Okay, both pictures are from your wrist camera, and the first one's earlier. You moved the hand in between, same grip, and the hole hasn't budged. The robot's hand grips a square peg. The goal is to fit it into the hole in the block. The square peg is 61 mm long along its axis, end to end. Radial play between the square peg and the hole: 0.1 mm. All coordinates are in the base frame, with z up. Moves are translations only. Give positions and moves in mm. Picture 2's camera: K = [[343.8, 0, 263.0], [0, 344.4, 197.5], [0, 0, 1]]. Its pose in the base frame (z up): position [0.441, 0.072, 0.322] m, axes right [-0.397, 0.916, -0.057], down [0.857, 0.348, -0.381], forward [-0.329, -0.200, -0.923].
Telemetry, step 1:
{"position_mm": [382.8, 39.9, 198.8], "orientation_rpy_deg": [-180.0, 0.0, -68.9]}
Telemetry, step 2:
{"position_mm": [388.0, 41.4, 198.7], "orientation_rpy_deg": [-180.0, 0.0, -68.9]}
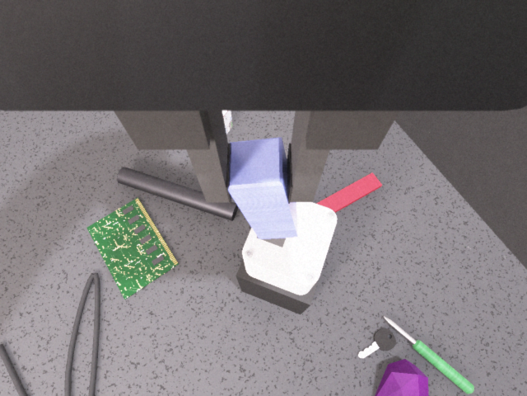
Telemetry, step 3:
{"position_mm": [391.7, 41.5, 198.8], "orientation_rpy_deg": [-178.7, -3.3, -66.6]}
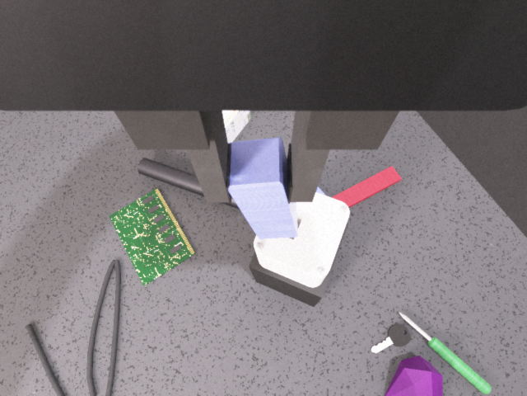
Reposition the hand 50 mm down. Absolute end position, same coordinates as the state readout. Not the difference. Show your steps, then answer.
Now at [391.7, 41.5, 198.8]
Move by [0.0, 0.0, -50.0]
x: 391.7 + 0.0 = 391.7
y: 41.5 + 0.0 = 41.5
z: 198.8 - 50.0 = 148.8
=> [391.7, 41.5, 148.8]
